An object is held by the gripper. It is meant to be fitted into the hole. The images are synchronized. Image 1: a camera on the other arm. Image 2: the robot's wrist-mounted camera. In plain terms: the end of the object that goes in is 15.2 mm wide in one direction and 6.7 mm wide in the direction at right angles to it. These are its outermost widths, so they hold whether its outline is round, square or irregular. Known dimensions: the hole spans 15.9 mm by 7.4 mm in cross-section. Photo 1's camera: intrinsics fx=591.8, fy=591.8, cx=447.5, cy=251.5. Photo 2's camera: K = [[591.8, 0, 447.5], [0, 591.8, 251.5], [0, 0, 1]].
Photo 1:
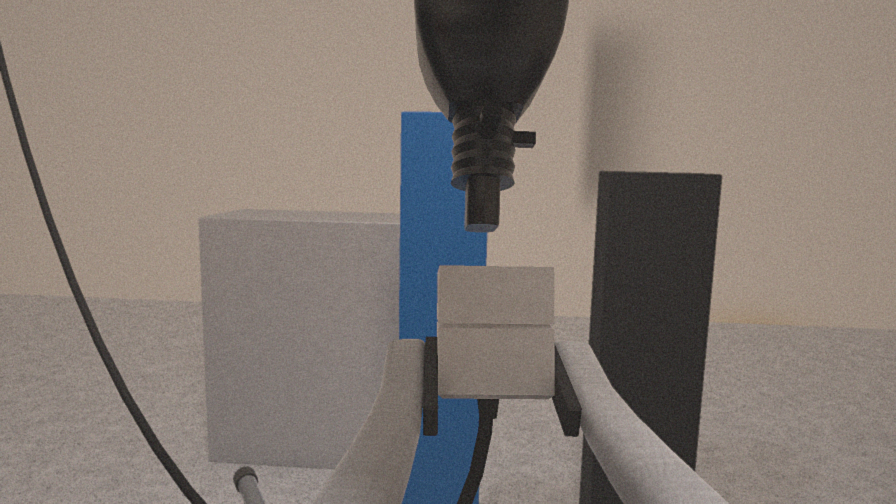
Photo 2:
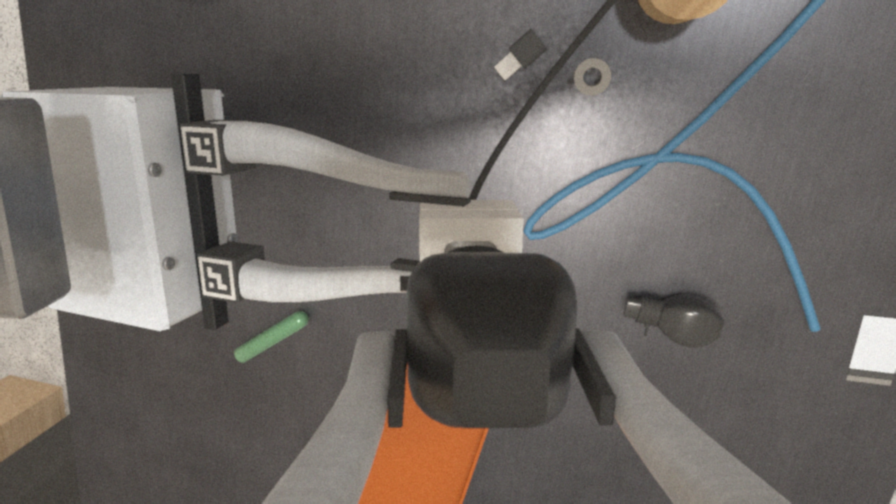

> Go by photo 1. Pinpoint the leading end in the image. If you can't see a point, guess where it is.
(481, 228)

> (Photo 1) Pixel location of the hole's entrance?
(489, 270)

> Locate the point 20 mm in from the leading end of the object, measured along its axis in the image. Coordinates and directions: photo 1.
(483, 134)

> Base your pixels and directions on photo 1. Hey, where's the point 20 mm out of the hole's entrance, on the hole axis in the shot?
(489, 175)

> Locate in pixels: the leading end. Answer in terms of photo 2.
(473, 257)

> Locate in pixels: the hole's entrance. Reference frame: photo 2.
(471, 253)

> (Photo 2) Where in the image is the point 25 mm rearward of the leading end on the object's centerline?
(480, 293)

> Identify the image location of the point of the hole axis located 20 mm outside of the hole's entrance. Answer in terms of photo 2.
(476, 277)

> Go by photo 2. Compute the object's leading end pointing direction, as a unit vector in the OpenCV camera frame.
[-0.03, -0.32, 0.95]

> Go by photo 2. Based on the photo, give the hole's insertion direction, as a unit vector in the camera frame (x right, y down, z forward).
[-0.03, -0.31, 0.95]

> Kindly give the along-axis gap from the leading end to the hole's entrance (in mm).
9

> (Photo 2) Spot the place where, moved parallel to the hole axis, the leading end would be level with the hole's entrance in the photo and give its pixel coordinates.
(470, 248)

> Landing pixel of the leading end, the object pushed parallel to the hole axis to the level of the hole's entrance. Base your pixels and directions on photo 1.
(480, 270)

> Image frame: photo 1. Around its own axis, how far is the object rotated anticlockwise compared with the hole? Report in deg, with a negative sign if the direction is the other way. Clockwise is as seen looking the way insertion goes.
0

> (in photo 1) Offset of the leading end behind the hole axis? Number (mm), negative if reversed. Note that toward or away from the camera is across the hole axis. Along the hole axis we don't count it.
0

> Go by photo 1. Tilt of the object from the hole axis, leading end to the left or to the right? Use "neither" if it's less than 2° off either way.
neither

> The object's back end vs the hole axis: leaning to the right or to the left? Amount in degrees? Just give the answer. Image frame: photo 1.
1° right

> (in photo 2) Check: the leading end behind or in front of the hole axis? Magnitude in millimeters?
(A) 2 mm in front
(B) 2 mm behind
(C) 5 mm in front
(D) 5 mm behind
A
